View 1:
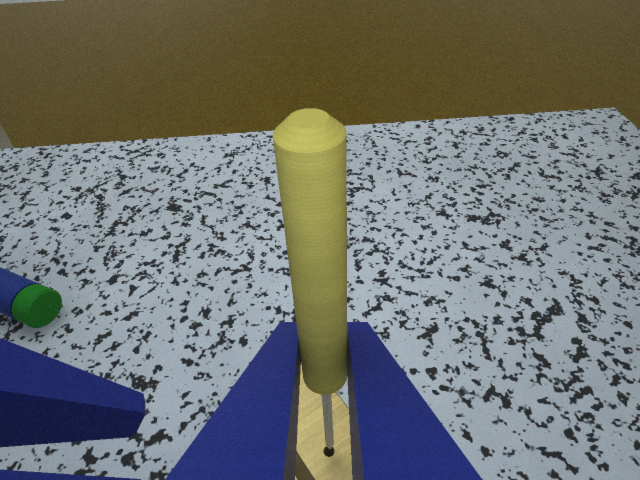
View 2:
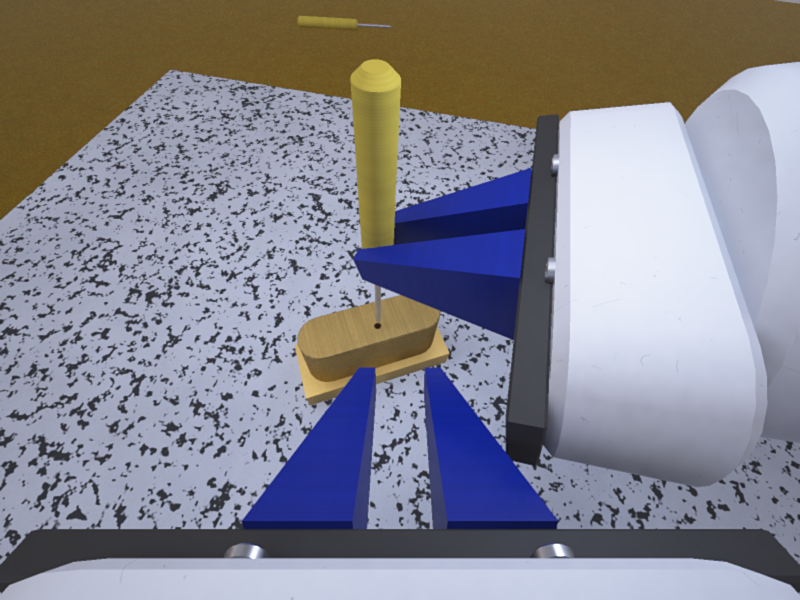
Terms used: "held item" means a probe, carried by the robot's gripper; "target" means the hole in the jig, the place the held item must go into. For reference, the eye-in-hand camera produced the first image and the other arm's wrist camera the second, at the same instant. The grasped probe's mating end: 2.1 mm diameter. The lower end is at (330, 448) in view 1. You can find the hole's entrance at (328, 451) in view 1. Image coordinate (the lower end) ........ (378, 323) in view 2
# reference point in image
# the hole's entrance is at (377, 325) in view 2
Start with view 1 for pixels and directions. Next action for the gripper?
It's lined up and straight, so guide it straight in.
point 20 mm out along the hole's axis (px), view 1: (326, 413)
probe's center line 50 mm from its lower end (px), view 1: (322, 329)
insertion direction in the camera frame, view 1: [0.04, 0.74, 0.67]
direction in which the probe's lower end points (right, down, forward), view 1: [0.04, 0.74, 0.67]
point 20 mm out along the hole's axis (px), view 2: (377, 298)
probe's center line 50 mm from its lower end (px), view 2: (377, 233)
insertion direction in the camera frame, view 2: [-0.05, 0.54, 0.84]
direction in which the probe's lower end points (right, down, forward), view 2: [-0.05, 0.54, 0.84]
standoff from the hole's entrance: 1.6 mm
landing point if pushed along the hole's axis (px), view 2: (378, 325)
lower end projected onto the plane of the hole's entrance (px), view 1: (330, 451)

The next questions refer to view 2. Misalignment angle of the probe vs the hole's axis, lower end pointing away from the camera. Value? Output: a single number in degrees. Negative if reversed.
0
